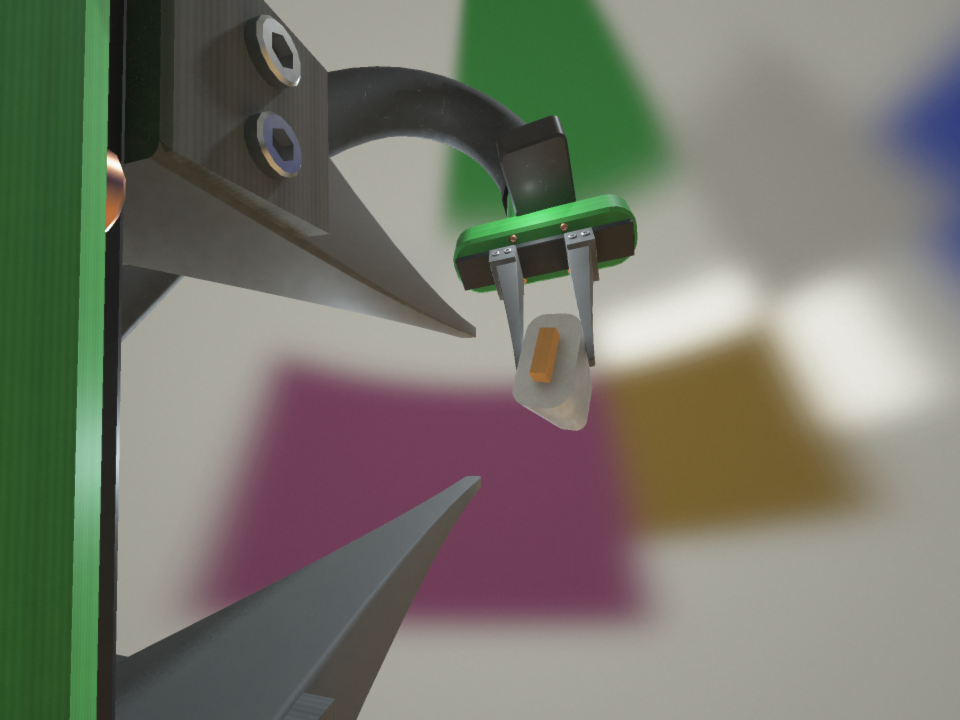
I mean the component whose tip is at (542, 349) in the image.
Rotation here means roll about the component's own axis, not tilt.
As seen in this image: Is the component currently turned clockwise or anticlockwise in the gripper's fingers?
clockwise
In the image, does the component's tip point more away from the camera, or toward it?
toward
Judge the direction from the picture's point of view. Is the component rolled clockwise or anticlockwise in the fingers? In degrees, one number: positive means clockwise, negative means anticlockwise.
+18
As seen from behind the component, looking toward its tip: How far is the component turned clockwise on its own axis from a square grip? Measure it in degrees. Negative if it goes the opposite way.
-18
